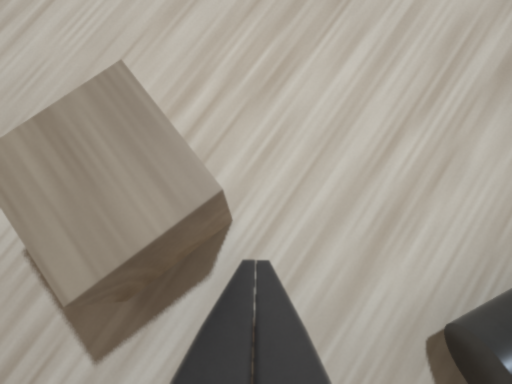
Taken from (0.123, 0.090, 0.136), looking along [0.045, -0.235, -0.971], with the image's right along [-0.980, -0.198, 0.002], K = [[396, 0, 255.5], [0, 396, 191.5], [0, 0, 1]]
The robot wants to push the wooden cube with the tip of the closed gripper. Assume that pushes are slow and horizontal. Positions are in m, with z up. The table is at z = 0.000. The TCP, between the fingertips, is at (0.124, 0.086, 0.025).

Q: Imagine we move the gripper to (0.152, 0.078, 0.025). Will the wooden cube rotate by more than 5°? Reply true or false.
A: false

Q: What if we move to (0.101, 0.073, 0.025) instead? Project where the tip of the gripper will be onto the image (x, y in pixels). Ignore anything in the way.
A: (343, 244)
